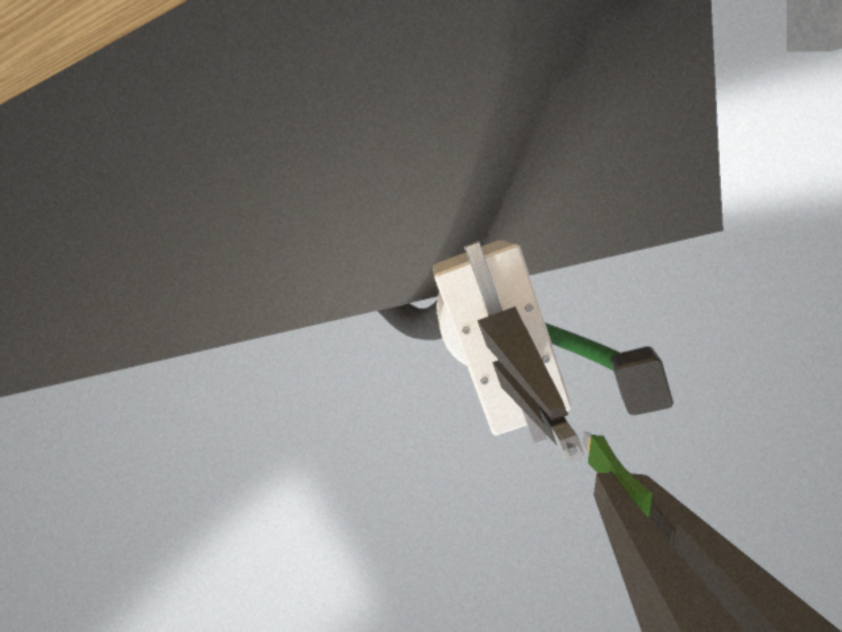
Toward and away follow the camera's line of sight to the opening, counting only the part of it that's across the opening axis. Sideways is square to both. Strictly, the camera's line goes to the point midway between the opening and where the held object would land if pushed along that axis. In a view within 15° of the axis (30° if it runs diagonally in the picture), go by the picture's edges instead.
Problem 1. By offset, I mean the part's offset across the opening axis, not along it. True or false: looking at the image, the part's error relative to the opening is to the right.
True

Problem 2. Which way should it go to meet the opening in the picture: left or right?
Left

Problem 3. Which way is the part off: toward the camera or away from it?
Toward the camera, 2.3 mm.

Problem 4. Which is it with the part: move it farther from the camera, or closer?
Move it farther from the camera, 2.3 mm.

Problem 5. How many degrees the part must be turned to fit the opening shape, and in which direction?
22.3° counterclockwise

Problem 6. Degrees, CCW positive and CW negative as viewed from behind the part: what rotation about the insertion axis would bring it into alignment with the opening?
22.3°

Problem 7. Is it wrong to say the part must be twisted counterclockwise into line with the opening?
No
